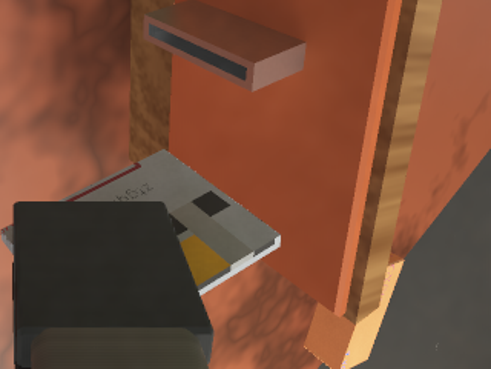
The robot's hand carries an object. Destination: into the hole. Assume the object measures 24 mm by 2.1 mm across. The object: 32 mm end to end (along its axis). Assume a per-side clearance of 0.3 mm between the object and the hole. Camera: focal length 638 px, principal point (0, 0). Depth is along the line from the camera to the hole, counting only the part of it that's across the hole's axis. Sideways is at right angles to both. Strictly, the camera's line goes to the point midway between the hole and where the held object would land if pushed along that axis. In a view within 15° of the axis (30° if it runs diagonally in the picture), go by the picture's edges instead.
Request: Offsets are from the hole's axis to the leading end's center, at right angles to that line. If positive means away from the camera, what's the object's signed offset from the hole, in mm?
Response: -9.6 mm
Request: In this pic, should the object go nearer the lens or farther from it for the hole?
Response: Farther
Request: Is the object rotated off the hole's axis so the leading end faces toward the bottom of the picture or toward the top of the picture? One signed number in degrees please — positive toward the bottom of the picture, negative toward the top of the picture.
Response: -1.5
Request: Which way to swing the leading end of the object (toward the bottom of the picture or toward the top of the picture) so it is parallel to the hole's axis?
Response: Down
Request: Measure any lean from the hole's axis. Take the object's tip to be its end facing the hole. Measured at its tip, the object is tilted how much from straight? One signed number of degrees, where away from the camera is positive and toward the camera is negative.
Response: -5.5°
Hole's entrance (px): (193, 49)
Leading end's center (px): (217, 192)
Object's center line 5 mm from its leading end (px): (192, 205)
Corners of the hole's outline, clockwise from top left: (148, 23), (246, 67), (245, 81), (148, 34)
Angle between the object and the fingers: 63.1 deg
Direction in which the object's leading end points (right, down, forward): [0.88, -0.30, 0.38]
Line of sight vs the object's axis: 57.8 deg
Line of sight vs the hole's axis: 48.5 deg
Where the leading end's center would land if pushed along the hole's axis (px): (291, 153)
